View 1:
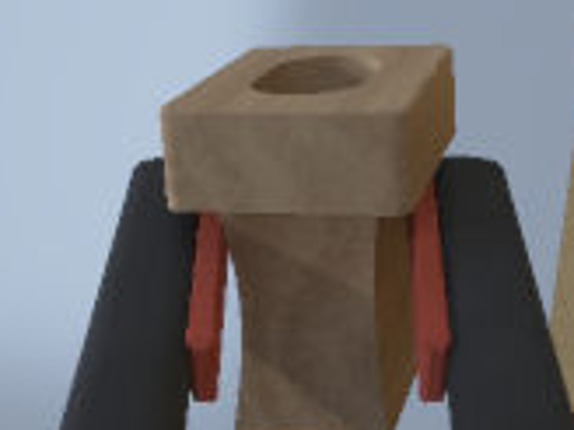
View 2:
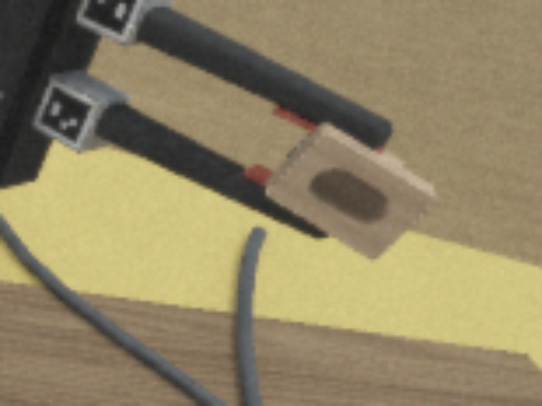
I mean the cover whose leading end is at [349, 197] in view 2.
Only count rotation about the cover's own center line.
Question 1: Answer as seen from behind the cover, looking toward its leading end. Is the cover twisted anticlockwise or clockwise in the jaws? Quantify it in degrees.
Anticlockwise, 14°
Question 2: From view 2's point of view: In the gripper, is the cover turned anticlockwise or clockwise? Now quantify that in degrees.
Clockwise, 14°
